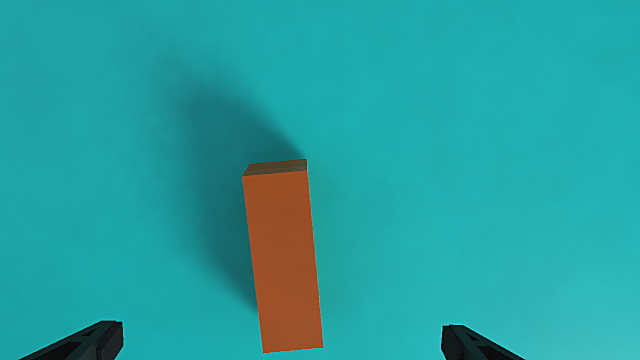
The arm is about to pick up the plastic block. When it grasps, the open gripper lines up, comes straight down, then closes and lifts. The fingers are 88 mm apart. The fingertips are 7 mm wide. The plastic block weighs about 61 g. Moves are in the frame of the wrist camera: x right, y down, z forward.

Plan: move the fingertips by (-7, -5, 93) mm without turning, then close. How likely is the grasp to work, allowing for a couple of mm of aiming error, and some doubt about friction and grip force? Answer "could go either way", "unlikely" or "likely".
likely

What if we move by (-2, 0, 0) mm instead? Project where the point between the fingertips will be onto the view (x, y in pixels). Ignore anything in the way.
(278, 334)

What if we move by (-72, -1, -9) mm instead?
(7, 342)

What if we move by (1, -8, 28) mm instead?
(292, 286)
